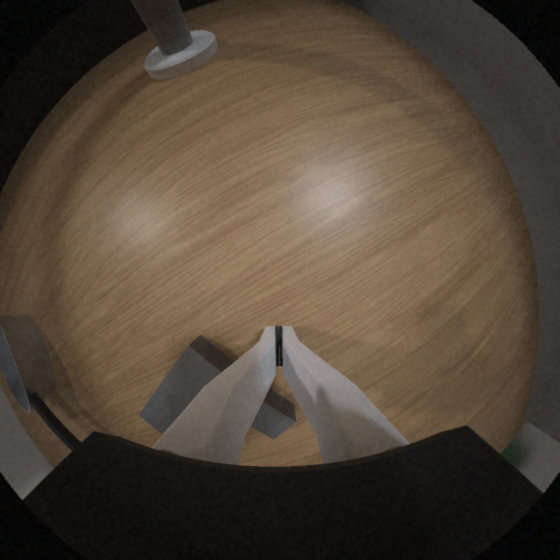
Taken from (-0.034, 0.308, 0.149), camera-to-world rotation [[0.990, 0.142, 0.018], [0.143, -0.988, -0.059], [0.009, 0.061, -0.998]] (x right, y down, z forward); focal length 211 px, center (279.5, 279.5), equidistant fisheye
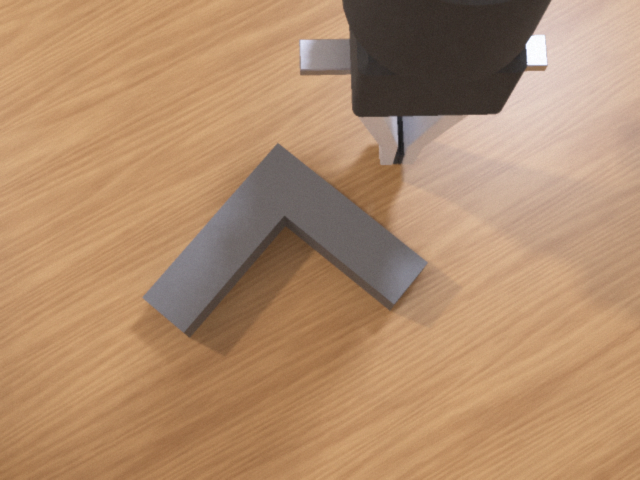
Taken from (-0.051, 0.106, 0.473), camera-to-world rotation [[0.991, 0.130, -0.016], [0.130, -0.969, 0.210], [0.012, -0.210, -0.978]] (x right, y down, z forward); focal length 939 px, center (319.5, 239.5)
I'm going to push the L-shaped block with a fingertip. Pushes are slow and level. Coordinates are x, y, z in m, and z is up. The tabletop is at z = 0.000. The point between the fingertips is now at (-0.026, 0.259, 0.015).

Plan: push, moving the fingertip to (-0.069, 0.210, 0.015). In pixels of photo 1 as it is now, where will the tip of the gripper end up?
(213, 390)

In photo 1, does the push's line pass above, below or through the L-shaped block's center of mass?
Through it

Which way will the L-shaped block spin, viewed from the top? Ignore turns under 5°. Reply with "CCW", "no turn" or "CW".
no turn

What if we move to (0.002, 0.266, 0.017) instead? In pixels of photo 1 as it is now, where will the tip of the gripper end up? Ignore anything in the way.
(322, 338)

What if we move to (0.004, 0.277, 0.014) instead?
(328, 321)
